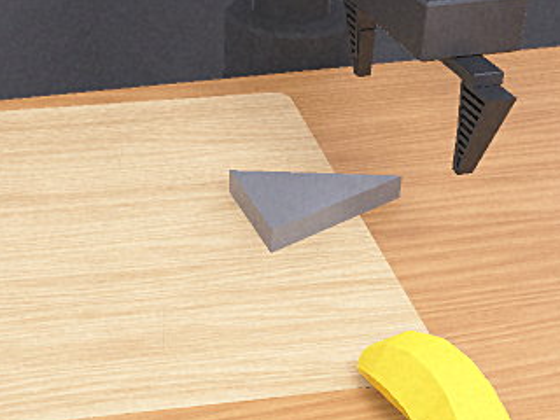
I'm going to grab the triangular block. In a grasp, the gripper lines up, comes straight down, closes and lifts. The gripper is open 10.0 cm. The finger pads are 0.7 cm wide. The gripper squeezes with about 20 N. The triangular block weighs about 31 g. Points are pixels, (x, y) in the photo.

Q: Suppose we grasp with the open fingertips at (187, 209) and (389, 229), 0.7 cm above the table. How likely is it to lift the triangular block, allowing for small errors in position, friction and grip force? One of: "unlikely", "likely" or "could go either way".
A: could go either way
